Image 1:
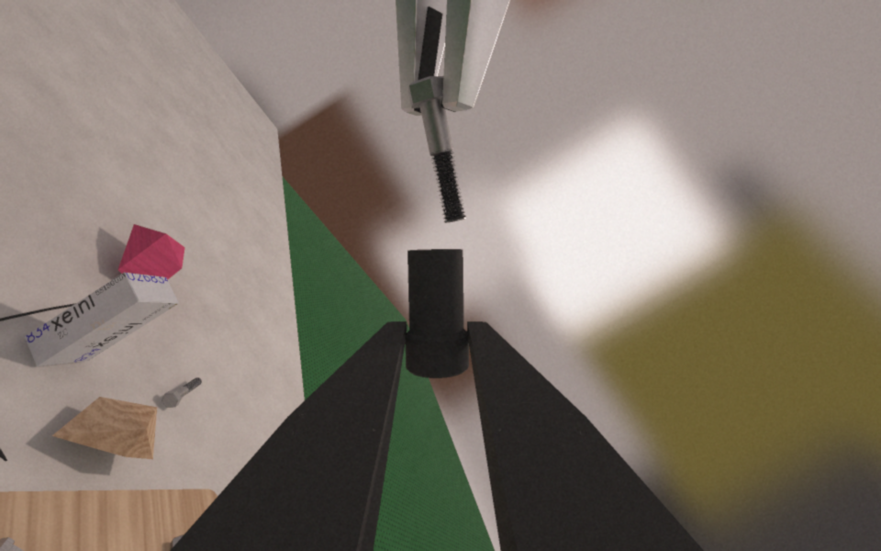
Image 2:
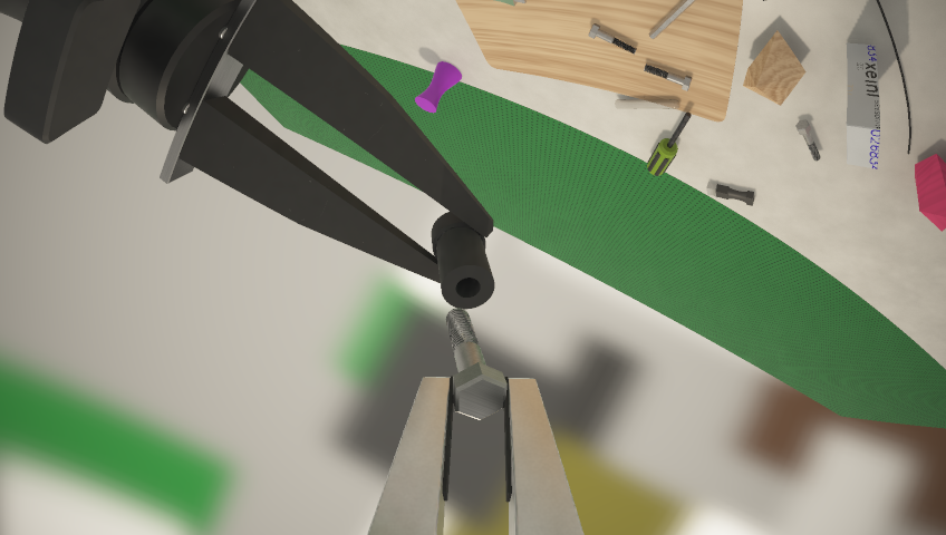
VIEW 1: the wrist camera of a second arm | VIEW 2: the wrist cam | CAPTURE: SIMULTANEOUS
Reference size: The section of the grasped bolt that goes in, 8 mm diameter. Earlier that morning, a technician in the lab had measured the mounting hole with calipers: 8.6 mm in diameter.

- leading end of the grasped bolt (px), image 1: (455, 220)
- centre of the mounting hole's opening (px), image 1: (435, 249)
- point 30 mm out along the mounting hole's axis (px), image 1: (433, 158)
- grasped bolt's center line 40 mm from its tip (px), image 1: (430, 95)
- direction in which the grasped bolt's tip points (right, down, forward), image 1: [0.21, 0.96, 0.20]
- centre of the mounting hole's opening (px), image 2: (468, 287)
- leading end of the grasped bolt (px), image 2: (457, 317)
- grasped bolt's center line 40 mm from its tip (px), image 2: (478, 390)
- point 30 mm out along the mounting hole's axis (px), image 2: (481, 348)
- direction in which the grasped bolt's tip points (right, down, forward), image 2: [-0.16, -0.35, 0.92]
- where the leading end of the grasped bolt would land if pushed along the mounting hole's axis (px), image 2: (454, 300)
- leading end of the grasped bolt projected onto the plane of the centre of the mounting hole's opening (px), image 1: (455, 249)

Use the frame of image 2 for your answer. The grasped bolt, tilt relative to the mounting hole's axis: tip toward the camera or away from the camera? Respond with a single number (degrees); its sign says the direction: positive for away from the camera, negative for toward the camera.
12

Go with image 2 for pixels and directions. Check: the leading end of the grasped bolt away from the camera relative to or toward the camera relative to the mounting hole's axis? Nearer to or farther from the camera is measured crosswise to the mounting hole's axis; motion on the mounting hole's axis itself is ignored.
away

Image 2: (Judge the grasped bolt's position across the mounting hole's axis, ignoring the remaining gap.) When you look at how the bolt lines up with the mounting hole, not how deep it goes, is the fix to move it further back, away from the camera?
No

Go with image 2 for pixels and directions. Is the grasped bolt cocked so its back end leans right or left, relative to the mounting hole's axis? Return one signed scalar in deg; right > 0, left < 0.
4

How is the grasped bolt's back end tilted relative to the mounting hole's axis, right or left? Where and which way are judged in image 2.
right

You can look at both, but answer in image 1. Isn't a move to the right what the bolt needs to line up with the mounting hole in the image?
No

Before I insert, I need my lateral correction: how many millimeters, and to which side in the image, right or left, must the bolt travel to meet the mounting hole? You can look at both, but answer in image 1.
6.9 mm, left
